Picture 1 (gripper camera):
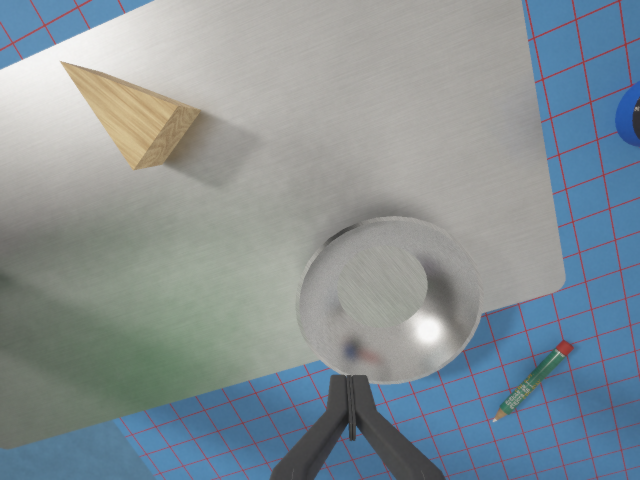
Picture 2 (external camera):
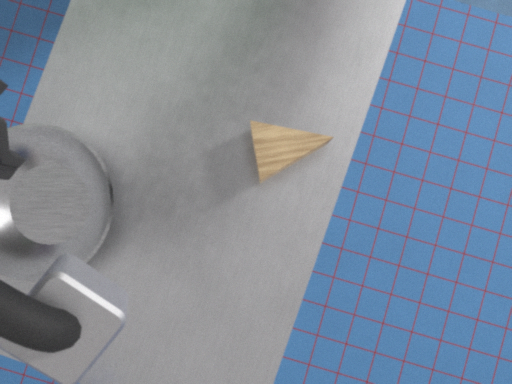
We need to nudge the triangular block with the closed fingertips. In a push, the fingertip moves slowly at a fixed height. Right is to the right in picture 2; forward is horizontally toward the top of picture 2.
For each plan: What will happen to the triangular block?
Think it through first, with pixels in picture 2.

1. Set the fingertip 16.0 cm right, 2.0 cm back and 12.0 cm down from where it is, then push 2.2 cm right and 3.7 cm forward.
Center of mass: [280, 149]
Path: [248, 200] to [272, 162]
The line of the push goes through the center of mass.
That leaves almost no lever to turn it.
Answer: It slides along with almost no turn.
